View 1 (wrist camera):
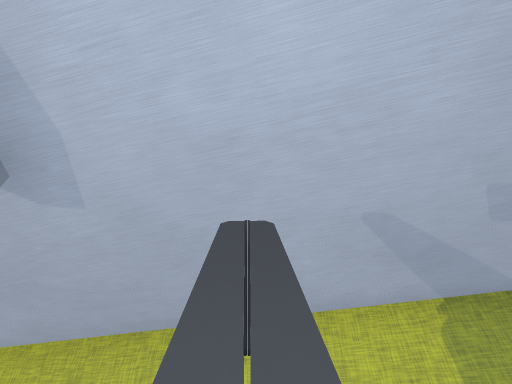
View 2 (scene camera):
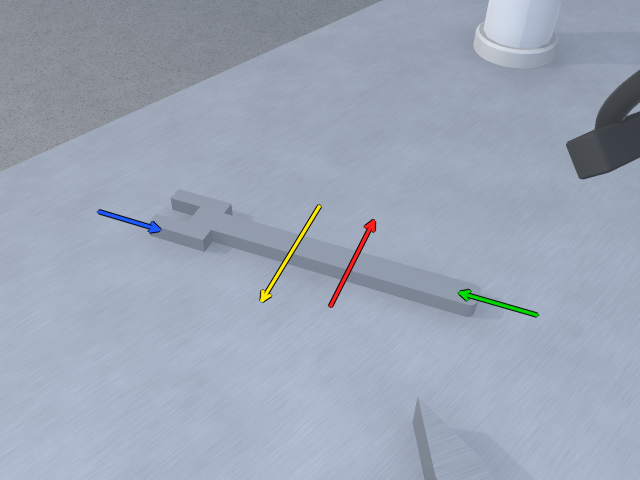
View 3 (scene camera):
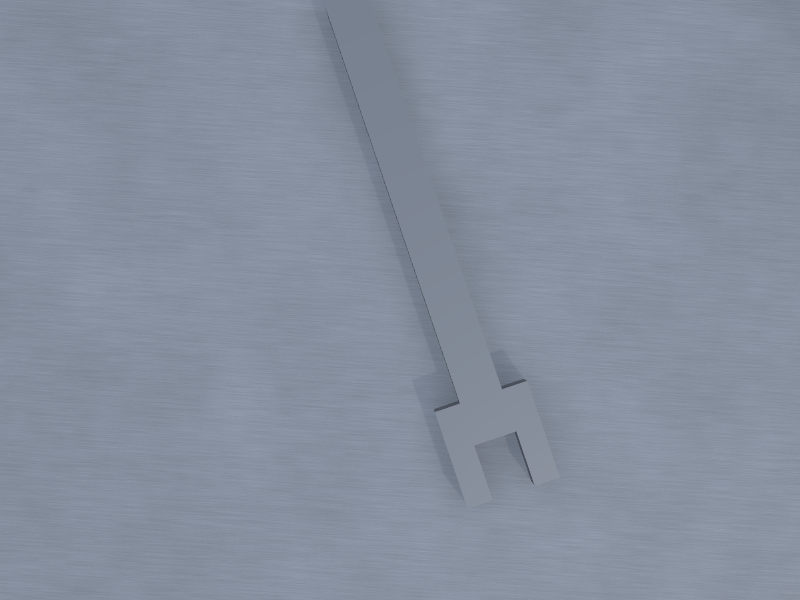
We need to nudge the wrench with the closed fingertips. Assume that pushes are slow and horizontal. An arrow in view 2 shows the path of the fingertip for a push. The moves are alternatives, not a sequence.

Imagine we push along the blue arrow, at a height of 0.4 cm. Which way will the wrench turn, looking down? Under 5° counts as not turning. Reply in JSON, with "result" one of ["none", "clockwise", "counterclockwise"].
{"result": "none"}

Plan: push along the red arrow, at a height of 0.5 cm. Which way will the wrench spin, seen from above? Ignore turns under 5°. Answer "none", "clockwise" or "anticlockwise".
anticlockwise

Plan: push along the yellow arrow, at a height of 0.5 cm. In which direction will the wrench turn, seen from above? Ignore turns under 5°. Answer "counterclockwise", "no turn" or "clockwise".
counterclockwise
